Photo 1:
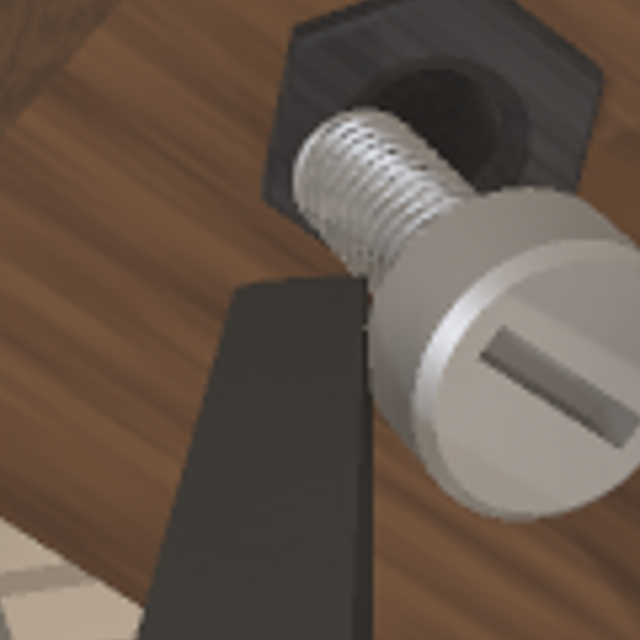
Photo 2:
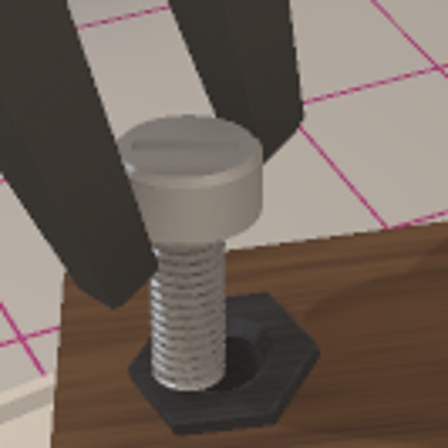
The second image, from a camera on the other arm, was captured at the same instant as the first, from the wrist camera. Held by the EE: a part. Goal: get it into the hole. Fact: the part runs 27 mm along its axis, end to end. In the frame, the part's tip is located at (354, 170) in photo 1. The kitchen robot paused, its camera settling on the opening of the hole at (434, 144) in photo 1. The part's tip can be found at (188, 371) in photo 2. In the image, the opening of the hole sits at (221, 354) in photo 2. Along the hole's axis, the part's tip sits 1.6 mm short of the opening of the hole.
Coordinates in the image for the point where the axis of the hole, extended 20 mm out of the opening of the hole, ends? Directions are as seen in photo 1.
(484, 328)
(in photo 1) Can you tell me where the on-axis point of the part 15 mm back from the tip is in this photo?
(461, 282)
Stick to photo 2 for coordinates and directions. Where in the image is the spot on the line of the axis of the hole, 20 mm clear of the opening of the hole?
(187, 221)
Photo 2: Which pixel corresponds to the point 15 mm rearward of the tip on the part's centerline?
(187, 251)
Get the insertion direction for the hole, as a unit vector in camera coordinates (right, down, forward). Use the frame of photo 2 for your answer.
[0.24, 0.69, 0.68]
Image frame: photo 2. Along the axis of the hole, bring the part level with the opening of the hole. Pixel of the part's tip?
(191, 381)
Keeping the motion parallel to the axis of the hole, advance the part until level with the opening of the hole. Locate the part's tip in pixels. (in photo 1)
(351, 156)
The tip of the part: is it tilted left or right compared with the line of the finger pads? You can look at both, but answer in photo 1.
left
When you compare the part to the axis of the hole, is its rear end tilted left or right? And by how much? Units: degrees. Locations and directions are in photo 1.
17° right
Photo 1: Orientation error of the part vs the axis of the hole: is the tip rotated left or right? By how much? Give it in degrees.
17° left
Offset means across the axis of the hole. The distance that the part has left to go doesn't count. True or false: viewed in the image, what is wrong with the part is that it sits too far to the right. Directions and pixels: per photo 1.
False
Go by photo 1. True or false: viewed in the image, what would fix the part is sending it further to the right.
True
